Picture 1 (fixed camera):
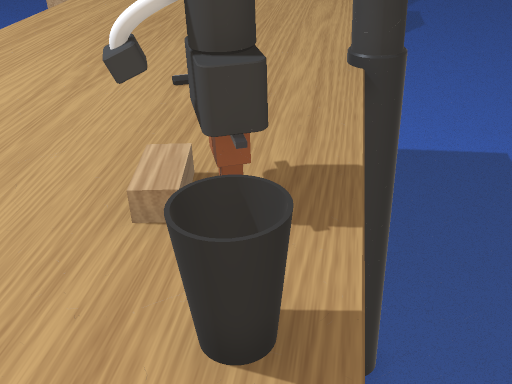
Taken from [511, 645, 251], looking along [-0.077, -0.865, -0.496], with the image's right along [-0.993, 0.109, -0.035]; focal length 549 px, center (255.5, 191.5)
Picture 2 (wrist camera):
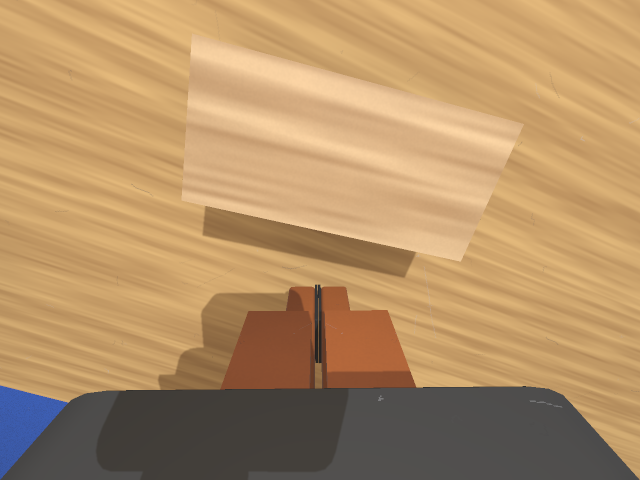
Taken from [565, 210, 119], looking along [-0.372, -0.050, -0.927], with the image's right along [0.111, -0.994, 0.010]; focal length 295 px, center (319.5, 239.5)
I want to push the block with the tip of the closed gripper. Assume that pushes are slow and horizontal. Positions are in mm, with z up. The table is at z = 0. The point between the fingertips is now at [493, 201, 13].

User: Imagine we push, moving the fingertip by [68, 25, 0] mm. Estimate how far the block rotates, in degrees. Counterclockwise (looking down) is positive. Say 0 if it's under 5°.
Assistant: -37

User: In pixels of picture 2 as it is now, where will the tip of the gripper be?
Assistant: [264, 126]

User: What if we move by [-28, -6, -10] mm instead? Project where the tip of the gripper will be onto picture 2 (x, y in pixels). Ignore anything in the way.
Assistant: [323, 342]
